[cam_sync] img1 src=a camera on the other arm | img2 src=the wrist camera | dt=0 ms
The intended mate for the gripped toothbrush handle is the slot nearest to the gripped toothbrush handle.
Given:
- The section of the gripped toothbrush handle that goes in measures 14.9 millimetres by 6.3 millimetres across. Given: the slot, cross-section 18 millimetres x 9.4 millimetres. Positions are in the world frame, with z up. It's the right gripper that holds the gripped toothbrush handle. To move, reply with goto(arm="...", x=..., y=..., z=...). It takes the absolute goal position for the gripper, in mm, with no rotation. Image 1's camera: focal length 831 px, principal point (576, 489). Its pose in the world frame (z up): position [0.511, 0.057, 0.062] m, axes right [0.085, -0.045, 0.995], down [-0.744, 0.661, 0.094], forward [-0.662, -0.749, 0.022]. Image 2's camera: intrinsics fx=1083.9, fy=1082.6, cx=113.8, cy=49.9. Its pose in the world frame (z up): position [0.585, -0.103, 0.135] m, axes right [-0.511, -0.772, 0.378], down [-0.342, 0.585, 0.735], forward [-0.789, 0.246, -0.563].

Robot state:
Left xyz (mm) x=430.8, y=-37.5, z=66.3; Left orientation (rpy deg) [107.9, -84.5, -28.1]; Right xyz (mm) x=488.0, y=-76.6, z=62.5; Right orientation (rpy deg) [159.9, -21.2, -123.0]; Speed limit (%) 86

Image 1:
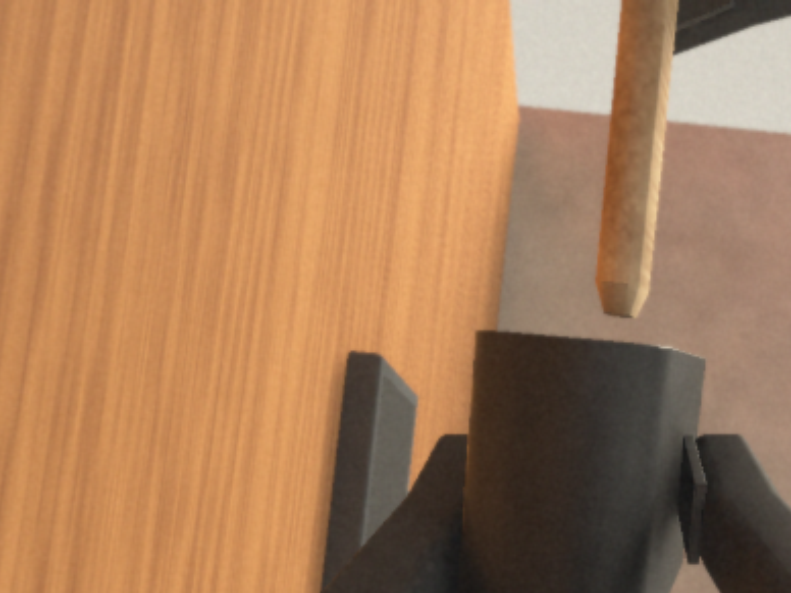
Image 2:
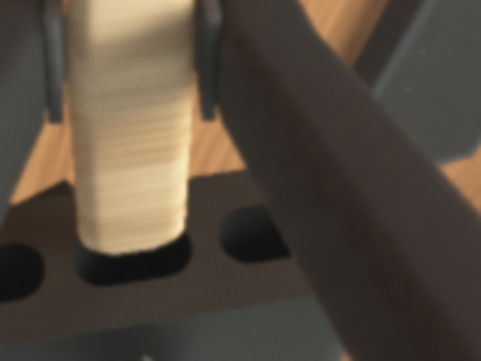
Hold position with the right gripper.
goto(arm="right", x=488.0, y=-76.6, z=62.5)
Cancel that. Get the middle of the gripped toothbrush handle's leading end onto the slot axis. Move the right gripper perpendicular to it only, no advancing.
goto(arm="right", x=487.9, y=-76.7, z=62.5)
